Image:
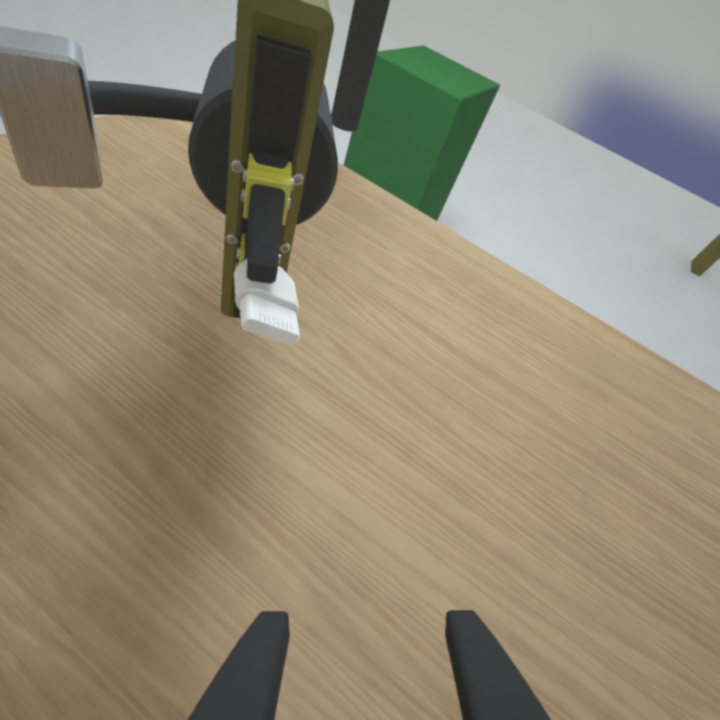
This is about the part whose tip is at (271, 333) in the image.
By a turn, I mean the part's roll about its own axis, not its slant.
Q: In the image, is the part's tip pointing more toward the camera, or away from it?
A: toward

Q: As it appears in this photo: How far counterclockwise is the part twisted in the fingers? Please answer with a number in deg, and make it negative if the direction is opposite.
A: -24

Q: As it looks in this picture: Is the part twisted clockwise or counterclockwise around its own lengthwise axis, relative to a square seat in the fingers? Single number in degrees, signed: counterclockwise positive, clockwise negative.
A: -24
